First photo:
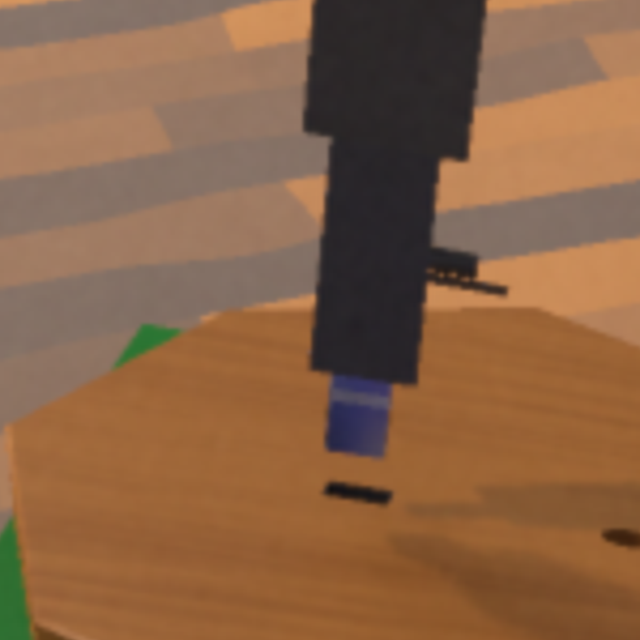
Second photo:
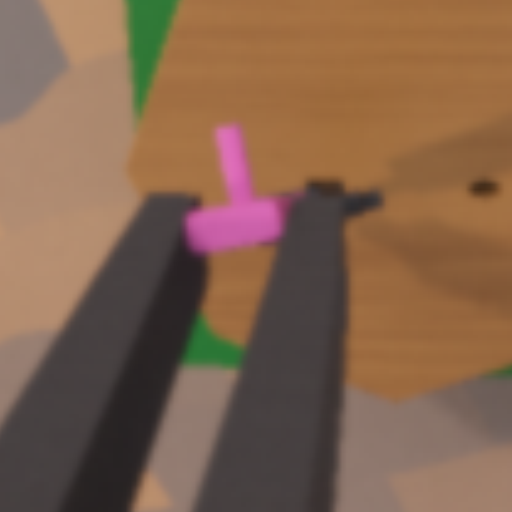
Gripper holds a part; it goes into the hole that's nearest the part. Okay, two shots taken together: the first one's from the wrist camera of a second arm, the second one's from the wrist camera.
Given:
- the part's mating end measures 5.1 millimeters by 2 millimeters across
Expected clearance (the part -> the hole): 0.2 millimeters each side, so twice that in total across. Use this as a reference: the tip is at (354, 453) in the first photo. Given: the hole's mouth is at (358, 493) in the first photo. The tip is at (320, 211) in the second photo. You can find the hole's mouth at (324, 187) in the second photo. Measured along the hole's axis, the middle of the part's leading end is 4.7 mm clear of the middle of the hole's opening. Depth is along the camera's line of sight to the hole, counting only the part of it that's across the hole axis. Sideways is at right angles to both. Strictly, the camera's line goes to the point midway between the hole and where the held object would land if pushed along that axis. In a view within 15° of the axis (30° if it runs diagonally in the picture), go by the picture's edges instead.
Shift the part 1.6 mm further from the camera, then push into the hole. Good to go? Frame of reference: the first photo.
No. Swing the part's rear end 5° to the left and 24° nearer to the camera, pivoting on its tip. Turn it 12° clockwise, as seen from its rear end. Then make that move, and push it straight in.
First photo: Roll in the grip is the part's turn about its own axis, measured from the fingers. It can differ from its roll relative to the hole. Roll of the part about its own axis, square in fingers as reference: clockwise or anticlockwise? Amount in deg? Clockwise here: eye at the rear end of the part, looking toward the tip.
Unclear from this view: probably between 8° clockwise and 24° anticlockwise. I'd look again from closer, or from another side.
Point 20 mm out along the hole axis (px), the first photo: (360, 274)
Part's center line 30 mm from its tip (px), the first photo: (392, 77)
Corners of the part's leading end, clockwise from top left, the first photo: (323, 447), (385, 457), (385, 459), (323, 450)
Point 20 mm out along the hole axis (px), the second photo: (302, 250)
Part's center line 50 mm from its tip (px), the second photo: (248, 223)
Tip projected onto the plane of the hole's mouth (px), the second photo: (325, 197)
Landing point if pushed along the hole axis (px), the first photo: (354, 502)
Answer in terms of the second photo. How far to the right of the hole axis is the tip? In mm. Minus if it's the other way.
+0.6
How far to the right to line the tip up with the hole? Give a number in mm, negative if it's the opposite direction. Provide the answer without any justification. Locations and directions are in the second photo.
-0.6
